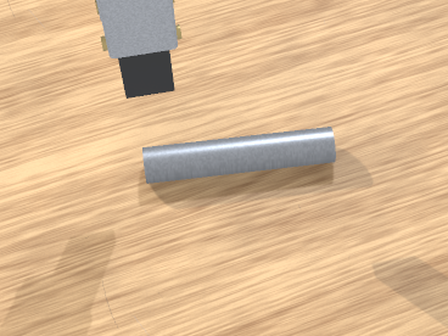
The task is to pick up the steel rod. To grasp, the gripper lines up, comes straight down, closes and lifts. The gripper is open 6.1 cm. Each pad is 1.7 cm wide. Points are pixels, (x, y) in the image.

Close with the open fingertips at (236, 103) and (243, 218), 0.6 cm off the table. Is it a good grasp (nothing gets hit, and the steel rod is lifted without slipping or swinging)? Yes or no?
Yes
